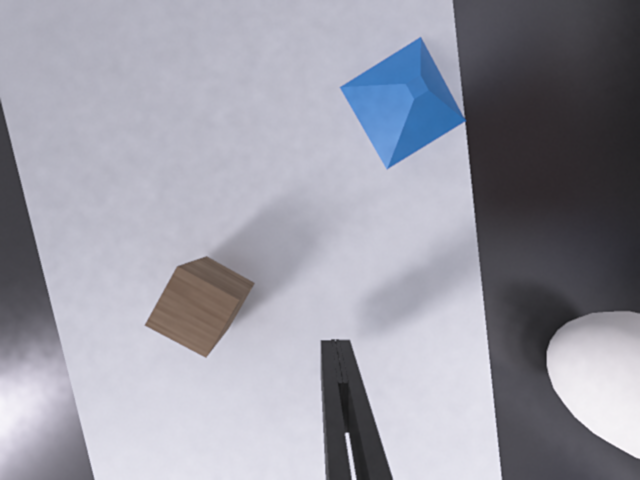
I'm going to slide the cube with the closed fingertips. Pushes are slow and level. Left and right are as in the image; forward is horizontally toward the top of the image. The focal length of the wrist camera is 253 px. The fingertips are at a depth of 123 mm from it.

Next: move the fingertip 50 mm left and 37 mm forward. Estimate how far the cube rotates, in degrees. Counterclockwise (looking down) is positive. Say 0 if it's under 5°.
37

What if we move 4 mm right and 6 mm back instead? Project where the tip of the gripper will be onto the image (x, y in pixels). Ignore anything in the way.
[342, 369]

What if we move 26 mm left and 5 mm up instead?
[279, 364]
